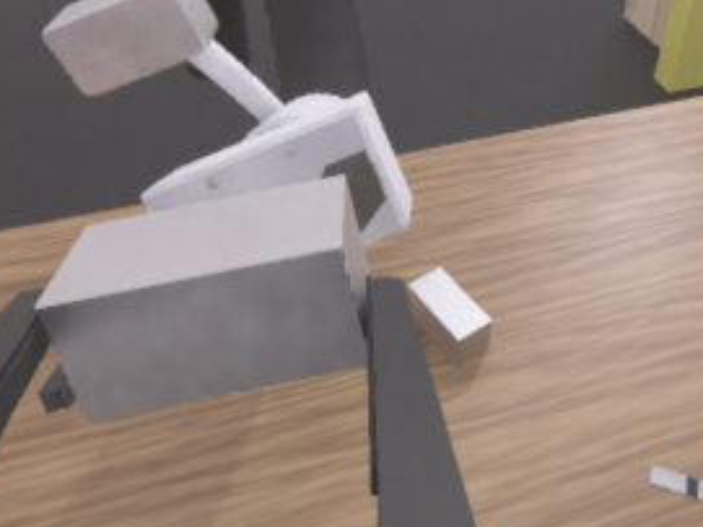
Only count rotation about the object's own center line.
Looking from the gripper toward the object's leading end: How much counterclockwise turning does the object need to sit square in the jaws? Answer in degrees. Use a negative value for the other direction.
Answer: -11.5
